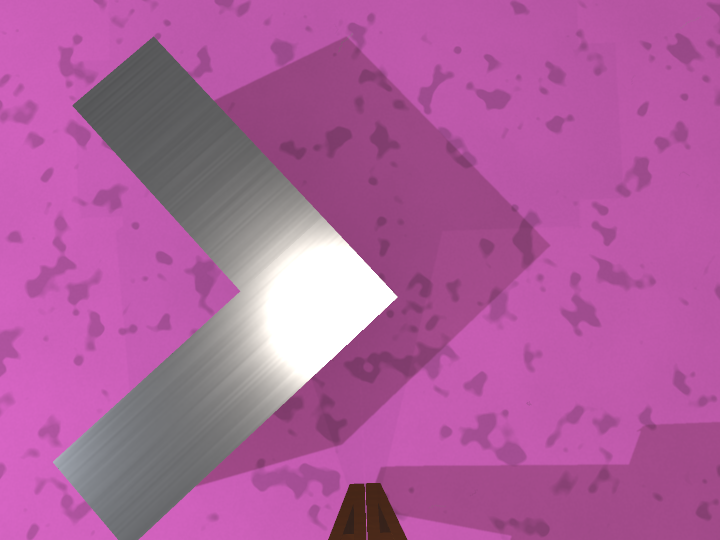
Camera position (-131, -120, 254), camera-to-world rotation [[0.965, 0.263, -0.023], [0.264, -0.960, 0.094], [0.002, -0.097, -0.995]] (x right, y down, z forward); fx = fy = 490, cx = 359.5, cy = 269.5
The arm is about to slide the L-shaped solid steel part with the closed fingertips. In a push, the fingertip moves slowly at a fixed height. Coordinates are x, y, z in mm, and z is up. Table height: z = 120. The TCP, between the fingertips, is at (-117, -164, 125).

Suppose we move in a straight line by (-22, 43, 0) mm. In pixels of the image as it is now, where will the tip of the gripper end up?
(326, 311)

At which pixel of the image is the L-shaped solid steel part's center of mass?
(235, 288)

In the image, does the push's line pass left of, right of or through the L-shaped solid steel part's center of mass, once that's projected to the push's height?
Right of it

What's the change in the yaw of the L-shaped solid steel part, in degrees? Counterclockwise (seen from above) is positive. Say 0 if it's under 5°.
13

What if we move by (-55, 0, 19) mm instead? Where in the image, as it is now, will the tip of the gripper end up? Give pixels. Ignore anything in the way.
(124, 463)
